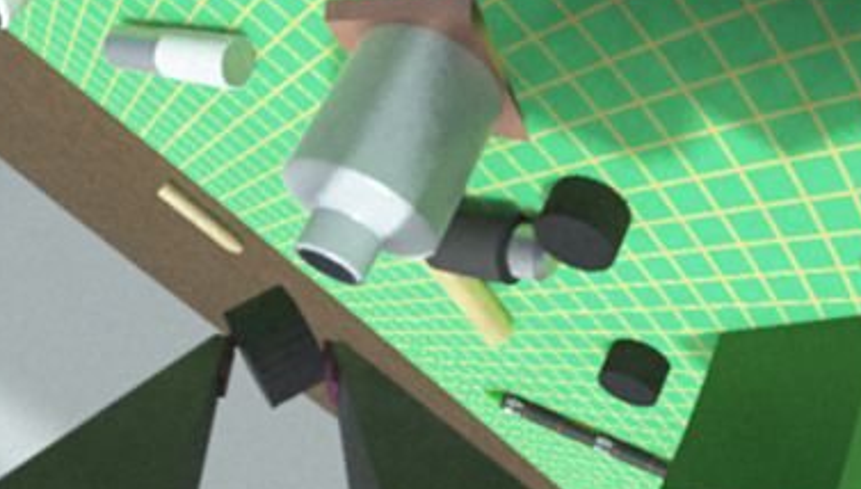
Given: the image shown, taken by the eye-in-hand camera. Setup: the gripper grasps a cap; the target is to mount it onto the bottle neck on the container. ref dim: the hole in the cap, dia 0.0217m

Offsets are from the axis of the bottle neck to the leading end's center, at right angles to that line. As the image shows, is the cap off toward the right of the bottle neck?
Yes

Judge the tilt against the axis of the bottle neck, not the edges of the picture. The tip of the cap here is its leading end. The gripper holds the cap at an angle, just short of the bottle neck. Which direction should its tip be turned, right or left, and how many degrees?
Left, 33 degrees
